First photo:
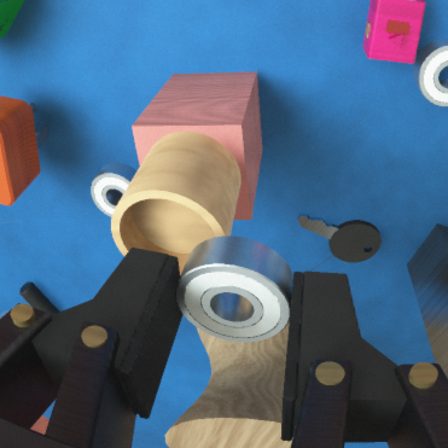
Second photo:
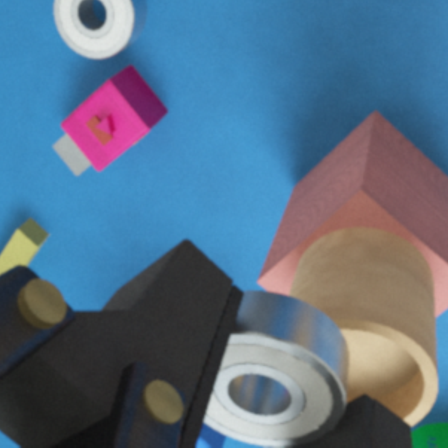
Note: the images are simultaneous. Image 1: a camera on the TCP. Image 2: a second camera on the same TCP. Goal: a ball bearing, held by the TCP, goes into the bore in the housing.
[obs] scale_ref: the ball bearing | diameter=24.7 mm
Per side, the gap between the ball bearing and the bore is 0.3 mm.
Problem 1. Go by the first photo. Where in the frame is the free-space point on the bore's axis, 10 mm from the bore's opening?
[157, 267]
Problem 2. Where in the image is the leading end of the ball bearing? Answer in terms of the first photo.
[238, 278]
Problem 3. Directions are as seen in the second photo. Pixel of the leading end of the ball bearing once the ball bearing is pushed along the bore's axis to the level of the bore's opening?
[280, 315]
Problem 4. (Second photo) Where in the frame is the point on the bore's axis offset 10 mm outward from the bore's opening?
[346, 424]
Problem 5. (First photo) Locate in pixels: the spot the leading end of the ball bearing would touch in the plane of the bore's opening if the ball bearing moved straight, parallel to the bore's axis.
[242, 250]
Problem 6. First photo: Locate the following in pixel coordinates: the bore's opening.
[167, 240]
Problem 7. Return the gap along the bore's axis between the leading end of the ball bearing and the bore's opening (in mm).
9.5 mm
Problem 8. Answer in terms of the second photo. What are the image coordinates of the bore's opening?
[352, 384]
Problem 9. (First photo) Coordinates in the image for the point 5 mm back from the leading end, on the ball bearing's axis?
[235, 293]
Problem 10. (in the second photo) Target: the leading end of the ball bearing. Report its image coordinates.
[269, 351]
